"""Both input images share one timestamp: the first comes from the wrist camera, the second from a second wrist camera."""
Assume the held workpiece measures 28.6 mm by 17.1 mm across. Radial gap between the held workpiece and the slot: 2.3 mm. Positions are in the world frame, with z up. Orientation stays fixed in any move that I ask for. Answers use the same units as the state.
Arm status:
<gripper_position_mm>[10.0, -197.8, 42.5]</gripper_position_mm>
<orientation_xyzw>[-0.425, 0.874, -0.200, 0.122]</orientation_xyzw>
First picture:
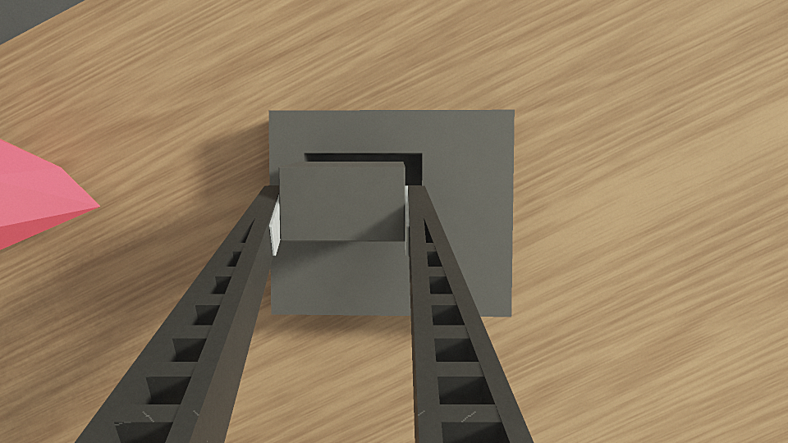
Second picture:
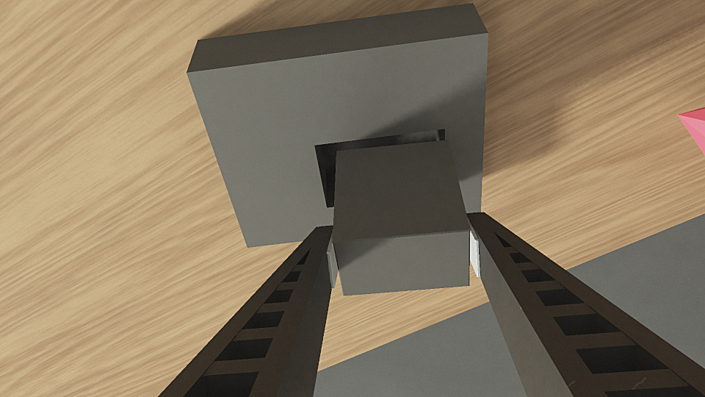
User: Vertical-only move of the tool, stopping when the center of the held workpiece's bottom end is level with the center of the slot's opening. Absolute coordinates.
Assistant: [10.0, -197.8, 41.3]
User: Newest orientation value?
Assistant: [-0.425, 0.874, -0.200, 0.122]
